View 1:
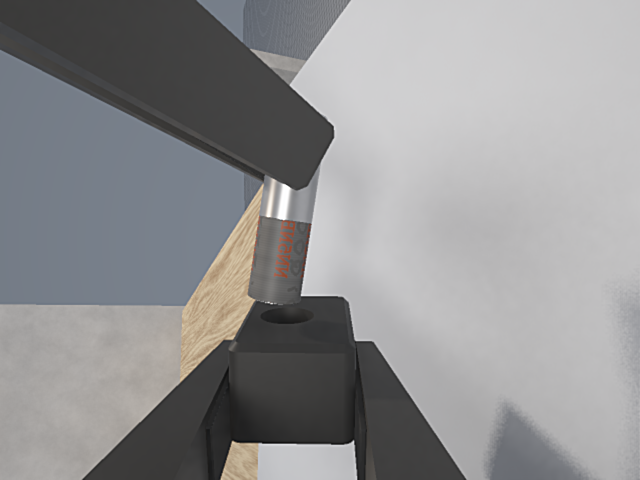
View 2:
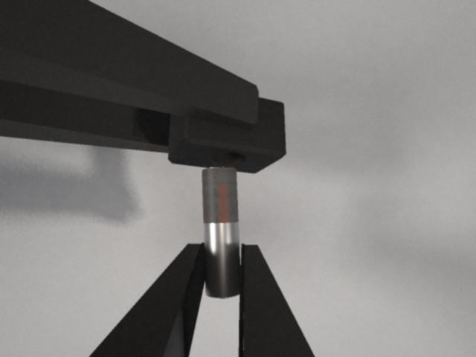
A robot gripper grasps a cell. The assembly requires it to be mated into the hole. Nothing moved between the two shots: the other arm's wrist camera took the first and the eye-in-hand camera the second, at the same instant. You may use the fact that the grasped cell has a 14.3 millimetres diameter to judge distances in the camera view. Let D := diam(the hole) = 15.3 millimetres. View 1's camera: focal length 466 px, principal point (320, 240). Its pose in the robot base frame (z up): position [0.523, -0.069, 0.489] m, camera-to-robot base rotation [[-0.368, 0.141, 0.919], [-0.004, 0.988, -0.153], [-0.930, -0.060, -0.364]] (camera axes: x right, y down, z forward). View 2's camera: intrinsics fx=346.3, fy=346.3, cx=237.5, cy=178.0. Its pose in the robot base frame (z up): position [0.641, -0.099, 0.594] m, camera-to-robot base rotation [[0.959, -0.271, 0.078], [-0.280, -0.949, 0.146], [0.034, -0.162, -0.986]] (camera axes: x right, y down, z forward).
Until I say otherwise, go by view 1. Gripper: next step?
Swing the cell's rear end 9 deg to the left and 5 deg toward the viewer, pivoting on its tip. Shift the cell 4 mm to the right and 5 mm away from the viewer. Then slide it straight in.
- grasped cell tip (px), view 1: (273, 299)
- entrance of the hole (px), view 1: (287, 315)
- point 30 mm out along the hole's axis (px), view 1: (286, 209)
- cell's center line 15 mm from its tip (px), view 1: (281, 244)
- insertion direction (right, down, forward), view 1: [0.00, 0.99, 0.15]
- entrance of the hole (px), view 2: (229, 158)
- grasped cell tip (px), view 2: (219, 169)
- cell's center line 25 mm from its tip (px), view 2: (221, 230)
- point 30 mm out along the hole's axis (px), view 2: (228, 228)
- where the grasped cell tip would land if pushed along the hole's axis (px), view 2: (219, 154)
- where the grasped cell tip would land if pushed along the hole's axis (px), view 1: (273, 321)
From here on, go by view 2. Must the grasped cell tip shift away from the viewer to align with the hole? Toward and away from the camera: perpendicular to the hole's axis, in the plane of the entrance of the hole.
yes
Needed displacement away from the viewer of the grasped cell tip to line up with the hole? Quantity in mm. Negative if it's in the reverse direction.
5
